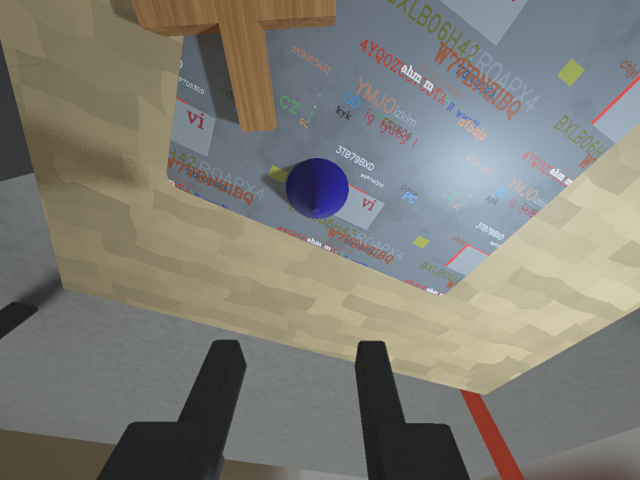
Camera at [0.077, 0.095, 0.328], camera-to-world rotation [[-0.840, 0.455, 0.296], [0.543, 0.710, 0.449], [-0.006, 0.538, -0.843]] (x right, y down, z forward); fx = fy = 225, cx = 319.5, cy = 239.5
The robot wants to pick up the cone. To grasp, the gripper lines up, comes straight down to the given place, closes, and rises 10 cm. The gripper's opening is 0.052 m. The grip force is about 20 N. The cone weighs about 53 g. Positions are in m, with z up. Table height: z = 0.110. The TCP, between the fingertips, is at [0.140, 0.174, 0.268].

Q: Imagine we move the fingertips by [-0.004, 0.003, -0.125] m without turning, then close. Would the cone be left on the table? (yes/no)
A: yes

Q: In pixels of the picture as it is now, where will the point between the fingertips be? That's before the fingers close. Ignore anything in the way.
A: [315, 224]

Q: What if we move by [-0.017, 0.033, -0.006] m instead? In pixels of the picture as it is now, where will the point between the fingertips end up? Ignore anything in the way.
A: [362, 361]

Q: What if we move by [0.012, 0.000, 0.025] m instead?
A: [269, 423]

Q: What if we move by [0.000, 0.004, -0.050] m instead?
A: [309, 283]

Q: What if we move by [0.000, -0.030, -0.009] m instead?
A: [261, 299]
